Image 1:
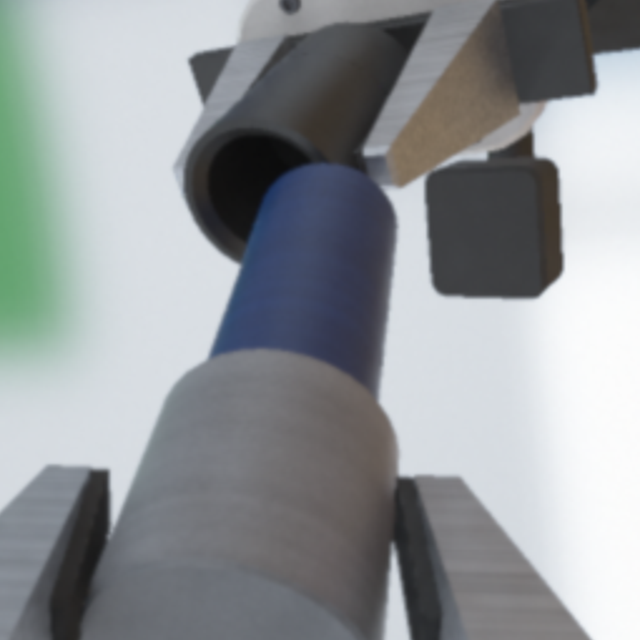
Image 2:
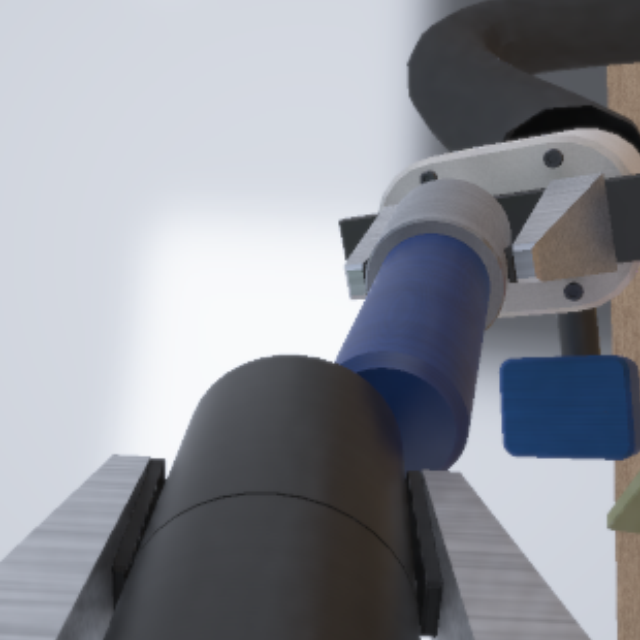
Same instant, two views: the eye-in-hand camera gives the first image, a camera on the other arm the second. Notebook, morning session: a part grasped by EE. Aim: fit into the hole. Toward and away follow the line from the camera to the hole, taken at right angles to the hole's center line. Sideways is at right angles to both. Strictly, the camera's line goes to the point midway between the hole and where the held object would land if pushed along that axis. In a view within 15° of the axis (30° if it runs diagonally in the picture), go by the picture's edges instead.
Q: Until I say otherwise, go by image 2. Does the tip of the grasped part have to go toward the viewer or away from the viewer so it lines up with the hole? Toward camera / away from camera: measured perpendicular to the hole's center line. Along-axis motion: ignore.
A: away
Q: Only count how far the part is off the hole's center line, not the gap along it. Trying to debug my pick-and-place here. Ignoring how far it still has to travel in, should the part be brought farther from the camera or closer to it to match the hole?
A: Farther
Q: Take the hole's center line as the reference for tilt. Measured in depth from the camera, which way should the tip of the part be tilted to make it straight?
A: Toward the camera
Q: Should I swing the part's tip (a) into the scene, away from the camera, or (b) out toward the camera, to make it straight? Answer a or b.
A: b
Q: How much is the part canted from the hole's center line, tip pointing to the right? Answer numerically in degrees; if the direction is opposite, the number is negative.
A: -12
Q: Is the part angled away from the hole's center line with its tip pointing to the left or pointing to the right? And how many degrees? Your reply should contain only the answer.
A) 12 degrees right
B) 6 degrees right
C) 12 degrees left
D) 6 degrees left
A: C
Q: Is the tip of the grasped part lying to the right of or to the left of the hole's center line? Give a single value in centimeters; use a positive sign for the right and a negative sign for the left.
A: 1.31
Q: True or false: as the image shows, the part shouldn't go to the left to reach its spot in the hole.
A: False
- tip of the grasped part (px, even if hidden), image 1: [329, 220]
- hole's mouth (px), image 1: [262, 200]
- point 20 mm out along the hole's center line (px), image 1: [212, 260]
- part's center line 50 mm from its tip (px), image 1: [278, 439]
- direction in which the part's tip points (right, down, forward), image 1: [0.18, -0.50, 0.85]
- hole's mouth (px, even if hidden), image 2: [293, 452]
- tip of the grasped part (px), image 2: [389, 426]
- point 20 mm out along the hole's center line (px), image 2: [303, 384]
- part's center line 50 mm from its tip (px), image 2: [433, 286]
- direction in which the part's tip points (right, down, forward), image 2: [-0.27, 0.35, -0.90]
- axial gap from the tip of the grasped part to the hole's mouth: 0.42 cm
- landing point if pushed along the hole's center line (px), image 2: [390, 442]
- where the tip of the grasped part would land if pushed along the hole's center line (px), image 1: [338, 208]
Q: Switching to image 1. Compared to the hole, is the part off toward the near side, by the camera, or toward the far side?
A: Toward the near side, 7.9 mm.
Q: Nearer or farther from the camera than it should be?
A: nearer
